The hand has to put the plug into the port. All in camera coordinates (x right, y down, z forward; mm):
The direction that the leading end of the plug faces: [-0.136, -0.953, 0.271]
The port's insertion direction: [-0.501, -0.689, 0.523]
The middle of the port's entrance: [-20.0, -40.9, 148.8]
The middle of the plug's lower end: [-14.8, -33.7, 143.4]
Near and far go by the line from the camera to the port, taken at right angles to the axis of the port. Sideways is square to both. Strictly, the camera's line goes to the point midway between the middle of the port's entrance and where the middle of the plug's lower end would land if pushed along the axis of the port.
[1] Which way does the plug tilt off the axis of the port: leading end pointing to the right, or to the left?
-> right
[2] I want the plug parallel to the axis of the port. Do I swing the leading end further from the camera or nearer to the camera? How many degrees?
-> further, 12°
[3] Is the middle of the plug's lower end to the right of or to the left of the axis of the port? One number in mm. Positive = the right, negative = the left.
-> 0
